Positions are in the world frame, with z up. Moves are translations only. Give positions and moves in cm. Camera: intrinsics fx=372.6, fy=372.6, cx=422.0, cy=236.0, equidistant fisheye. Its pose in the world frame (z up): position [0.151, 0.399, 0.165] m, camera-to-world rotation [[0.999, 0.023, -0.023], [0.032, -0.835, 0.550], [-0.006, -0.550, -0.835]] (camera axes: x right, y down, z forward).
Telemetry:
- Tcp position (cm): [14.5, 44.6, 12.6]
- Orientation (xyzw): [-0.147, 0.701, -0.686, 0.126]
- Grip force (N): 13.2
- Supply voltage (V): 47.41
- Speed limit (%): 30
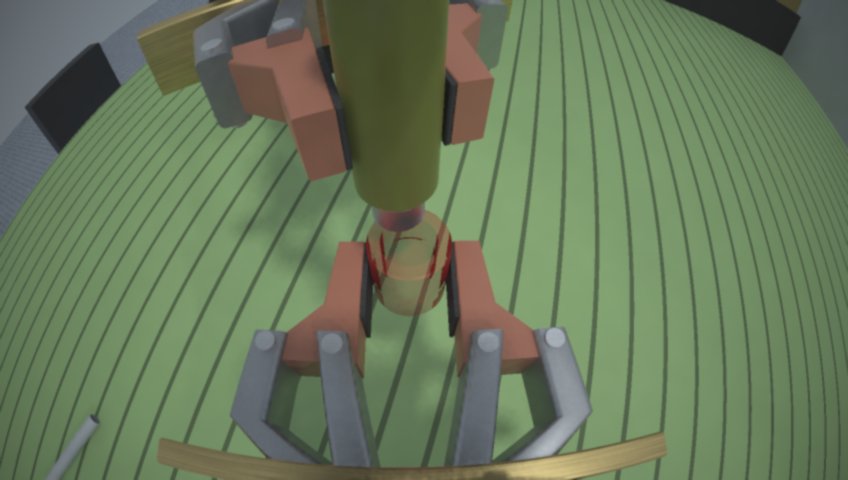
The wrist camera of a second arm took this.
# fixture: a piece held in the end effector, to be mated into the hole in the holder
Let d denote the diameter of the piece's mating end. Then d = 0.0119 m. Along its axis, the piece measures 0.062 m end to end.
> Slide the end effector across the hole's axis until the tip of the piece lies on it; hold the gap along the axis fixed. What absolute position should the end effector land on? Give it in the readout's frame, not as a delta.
[14.8, 44.2, 12.6]
